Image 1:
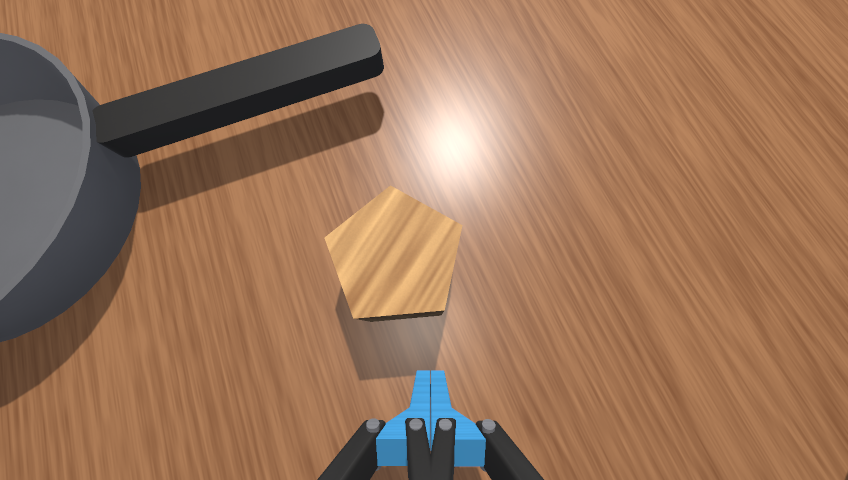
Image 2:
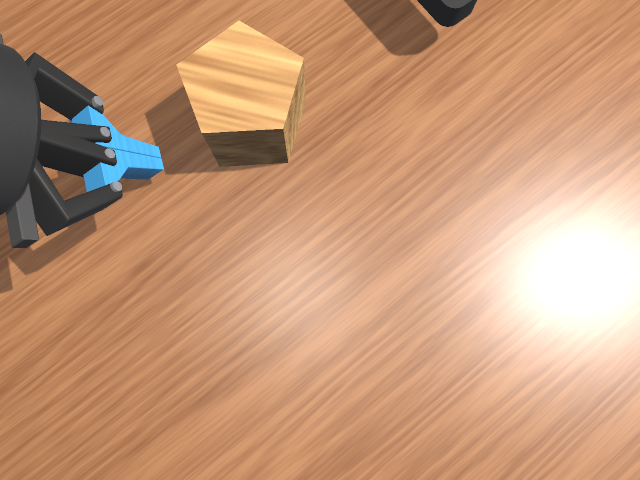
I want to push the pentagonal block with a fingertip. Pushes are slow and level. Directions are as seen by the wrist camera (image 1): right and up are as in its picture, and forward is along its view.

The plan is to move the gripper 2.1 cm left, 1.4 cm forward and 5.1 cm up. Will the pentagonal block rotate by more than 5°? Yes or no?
Yes
